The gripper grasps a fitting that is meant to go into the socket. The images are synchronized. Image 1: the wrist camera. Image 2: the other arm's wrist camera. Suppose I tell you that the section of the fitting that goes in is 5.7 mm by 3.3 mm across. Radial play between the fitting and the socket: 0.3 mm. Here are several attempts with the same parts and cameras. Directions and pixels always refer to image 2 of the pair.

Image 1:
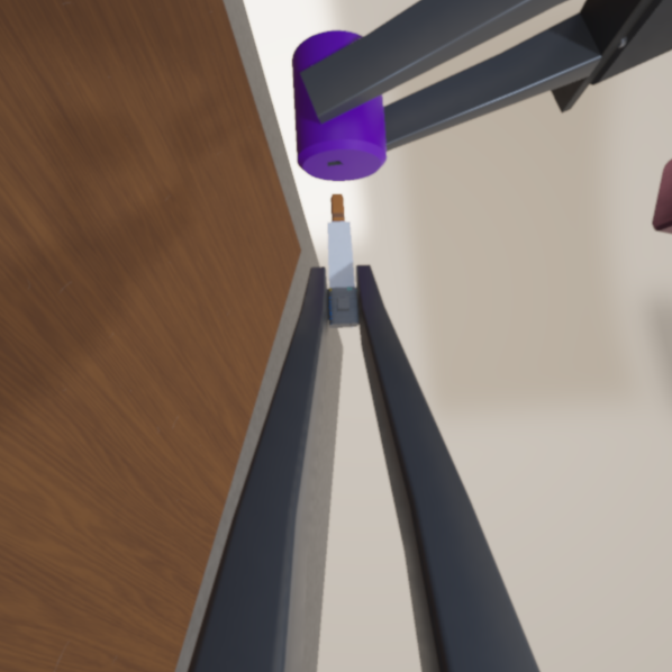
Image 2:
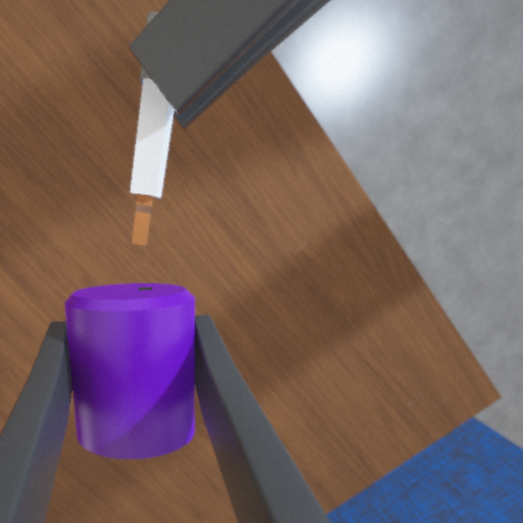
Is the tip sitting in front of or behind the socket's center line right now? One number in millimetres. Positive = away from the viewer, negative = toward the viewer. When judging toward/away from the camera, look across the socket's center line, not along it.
-0.1
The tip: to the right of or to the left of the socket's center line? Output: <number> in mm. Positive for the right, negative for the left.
-1.2
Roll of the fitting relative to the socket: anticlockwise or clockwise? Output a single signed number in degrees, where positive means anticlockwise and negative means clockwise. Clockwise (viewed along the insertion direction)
-13.5
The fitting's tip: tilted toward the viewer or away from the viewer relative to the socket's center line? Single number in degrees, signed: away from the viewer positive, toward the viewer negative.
1.4
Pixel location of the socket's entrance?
(145, 288)

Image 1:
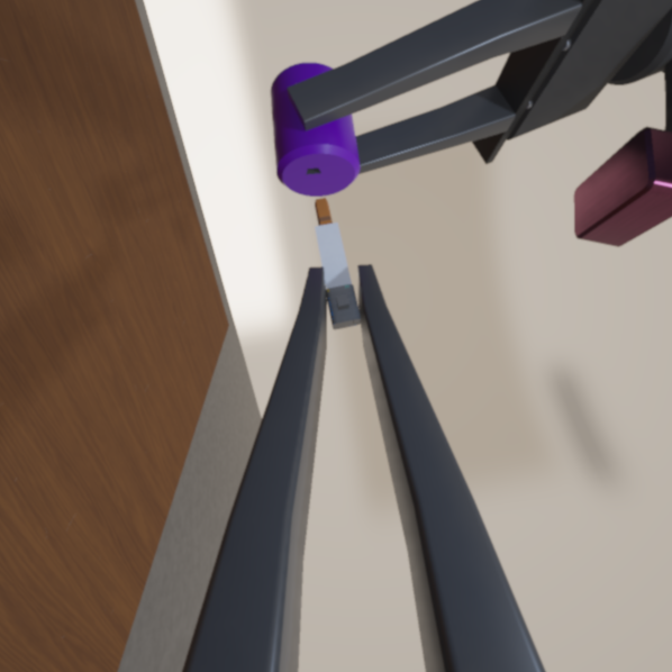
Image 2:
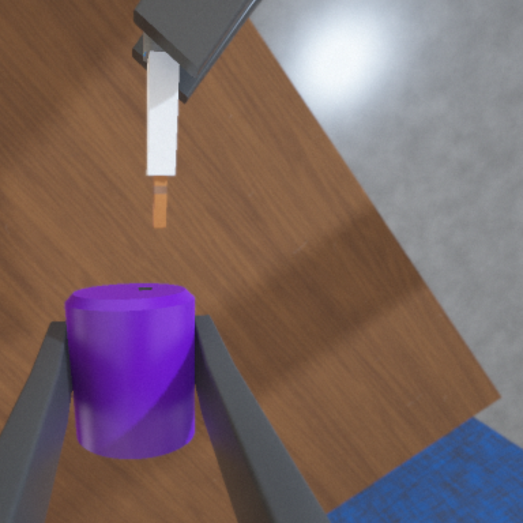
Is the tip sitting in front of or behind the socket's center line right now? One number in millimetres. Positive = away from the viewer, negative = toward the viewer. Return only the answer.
-1.5
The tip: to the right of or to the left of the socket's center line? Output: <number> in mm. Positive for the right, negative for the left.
4.3
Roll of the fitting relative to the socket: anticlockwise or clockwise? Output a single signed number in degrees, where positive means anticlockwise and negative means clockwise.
0.5
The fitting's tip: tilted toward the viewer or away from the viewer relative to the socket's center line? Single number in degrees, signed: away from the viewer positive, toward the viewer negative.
4.6
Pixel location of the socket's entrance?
(145, 288)
